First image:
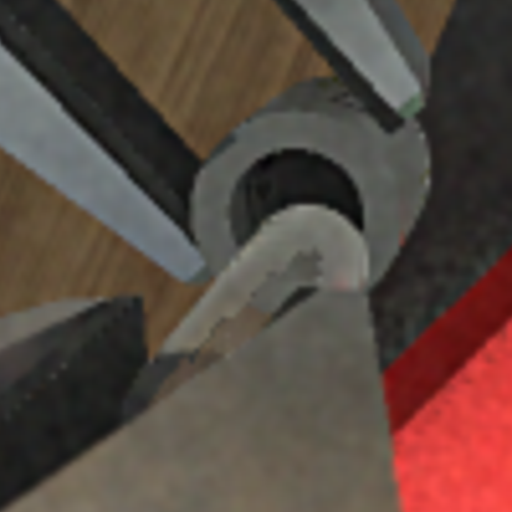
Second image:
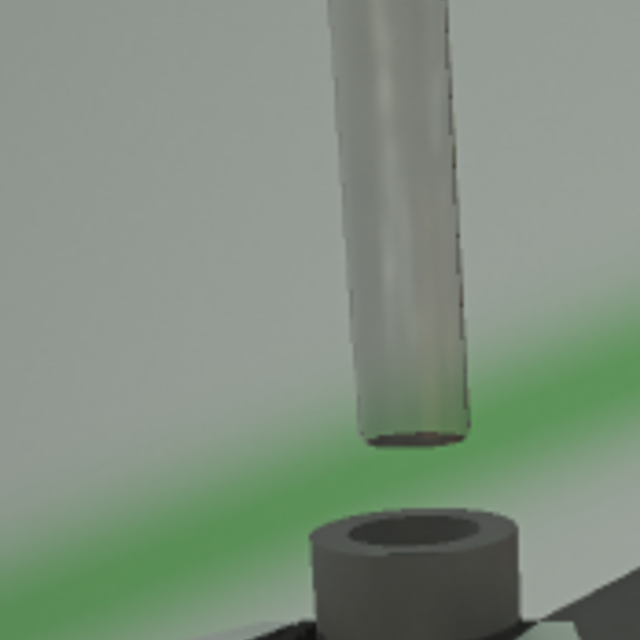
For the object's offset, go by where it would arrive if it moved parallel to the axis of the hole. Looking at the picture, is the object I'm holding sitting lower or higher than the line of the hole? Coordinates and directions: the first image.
lower
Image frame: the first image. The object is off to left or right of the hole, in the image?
Right
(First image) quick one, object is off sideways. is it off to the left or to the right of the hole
to the right
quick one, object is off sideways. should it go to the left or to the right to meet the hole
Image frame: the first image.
to the left
